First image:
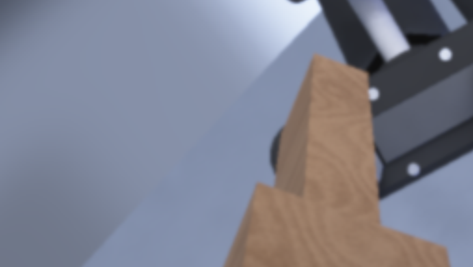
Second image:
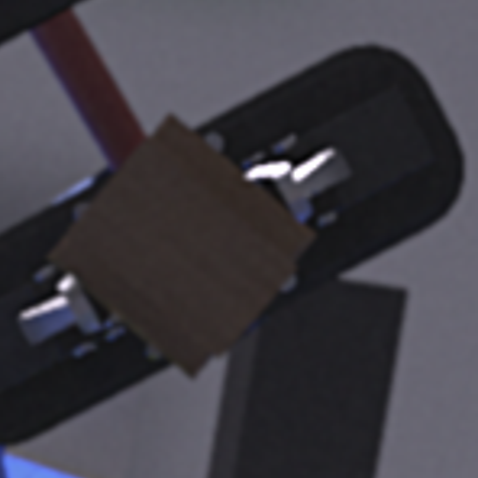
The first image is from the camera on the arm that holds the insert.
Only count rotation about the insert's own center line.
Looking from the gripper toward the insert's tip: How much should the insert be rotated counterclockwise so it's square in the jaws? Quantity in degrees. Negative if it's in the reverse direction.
+21.6
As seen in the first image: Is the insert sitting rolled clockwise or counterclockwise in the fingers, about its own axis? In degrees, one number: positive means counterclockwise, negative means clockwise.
-21.6
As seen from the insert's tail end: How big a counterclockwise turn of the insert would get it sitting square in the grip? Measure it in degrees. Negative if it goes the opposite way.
+21.6
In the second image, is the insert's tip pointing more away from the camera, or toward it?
Toward
